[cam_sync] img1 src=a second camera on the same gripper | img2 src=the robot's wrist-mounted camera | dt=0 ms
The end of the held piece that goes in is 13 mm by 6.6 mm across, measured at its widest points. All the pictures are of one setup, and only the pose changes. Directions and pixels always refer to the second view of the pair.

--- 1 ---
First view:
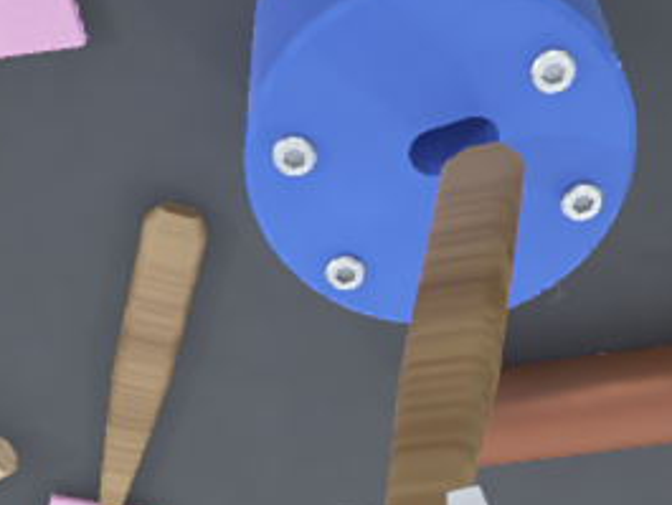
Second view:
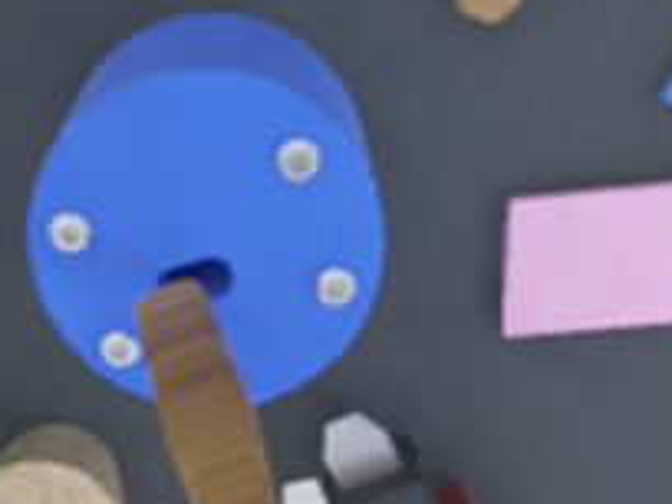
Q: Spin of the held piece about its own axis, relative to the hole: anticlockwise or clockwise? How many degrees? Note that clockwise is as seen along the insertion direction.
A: 0°
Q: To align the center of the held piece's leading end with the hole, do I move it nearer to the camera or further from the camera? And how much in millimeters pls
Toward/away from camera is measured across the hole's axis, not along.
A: 1.5 mm nearer
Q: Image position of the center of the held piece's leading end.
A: (167, 296)
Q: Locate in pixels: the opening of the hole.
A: (194, 283)
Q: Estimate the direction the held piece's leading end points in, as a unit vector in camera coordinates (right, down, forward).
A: [-0.16, -0.53, 0.84]

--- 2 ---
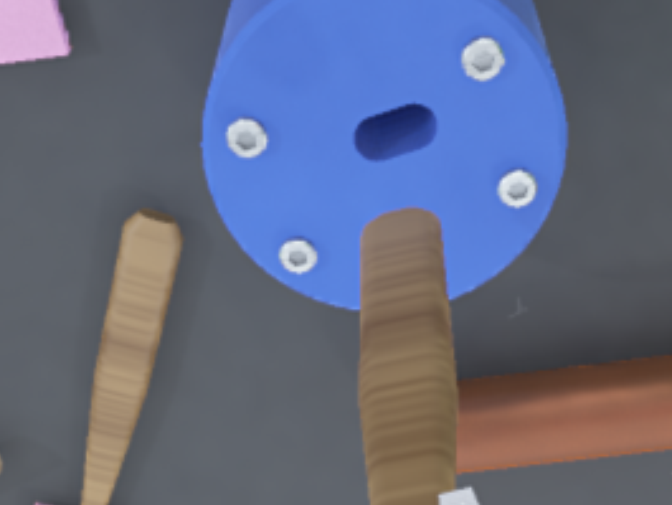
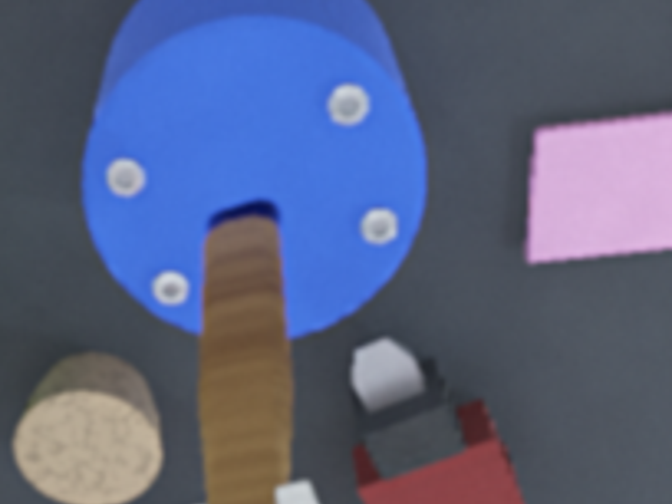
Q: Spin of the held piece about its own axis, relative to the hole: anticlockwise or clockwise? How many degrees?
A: 5° clockwise
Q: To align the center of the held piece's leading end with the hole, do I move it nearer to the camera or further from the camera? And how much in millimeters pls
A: 7.1 mm further
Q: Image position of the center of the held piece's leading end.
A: (241, 230)
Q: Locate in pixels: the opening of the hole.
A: (243, 224)
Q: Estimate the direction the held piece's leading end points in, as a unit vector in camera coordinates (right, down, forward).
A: [0.01, -0.66, 0.75]

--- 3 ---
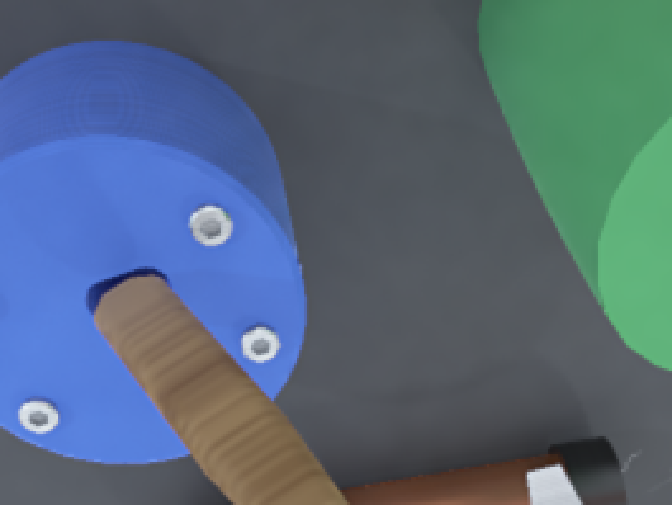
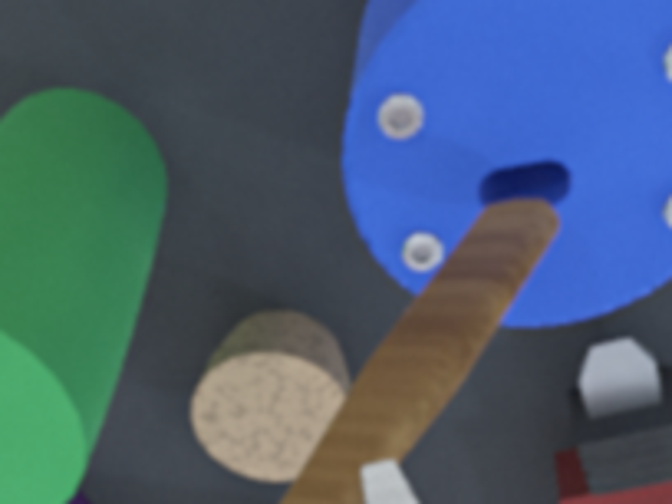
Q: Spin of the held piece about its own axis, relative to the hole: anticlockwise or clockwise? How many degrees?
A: 3° anticlockwise
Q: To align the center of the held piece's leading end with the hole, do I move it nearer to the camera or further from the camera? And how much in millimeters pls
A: 2.2 mm nearer
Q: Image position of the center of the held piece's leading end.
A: (526, 211)
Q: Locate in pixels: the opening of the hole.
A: (524, 187)
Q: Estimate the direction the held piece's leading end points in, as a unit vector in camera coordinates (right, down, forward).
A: [0.49, -0.63, 0.60]

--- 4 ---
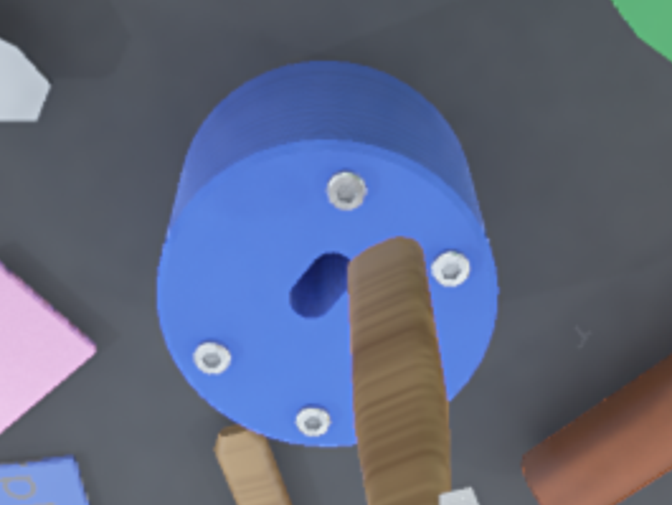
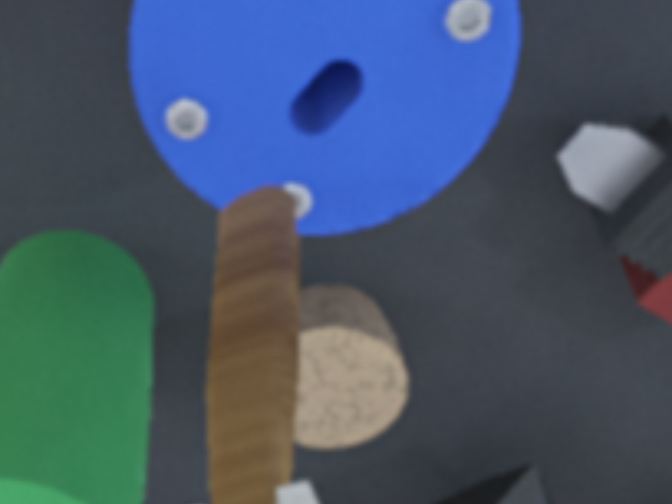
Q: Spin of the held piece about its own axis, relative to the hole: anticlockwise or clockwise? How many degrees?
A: 27° clockwise
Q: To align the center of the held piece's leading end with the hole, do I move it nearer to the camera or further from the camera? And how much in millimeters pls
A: 11.1 mm nearer
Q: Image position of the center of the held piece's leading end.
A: (258, 199)
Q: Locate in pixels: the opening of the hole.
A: (326, 98)
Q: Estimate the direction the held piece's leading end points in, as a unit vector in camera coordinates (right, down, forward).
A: [0.04, -0.72, 0.69]
